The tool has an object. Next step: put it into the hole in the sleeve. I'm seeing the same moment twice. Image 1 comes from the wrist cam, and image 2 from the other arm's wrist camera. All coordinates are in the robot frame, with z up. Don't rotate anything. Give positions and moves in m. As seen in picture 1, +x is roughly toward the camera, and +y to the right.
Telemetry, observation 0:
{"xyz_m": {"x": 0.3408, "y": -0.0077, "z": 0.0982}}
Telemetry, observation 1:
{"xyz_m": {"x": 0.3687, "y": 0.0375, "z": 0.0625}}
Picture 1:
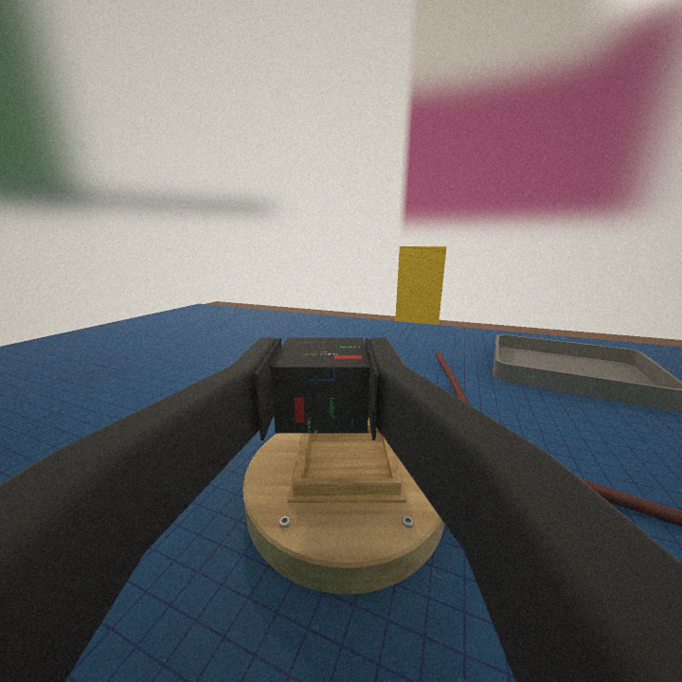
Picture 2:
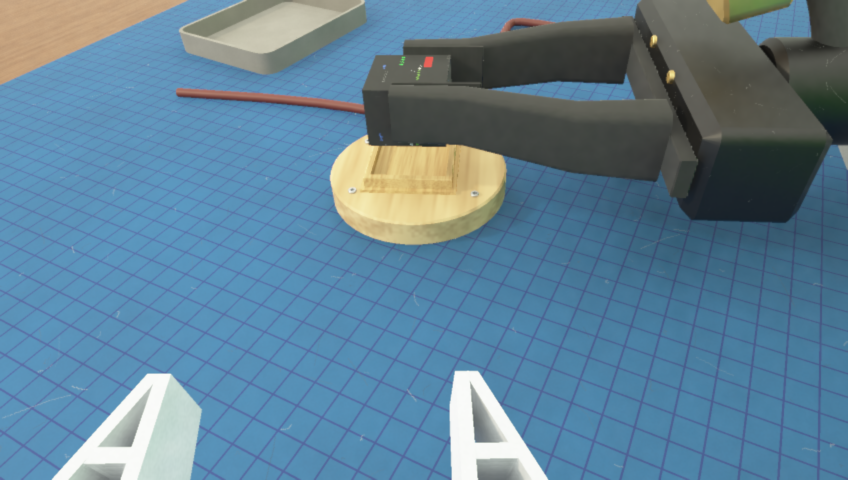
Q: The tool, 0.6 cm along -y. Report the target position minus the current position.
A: {"x": 0.0000, "y": -0.0060, "z": 0.0000}
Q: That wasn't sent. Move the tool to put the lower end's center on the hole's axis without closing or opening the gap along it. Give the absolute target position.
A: {"x": 0.3665, "y": 0.0472, "z": 0.0625}
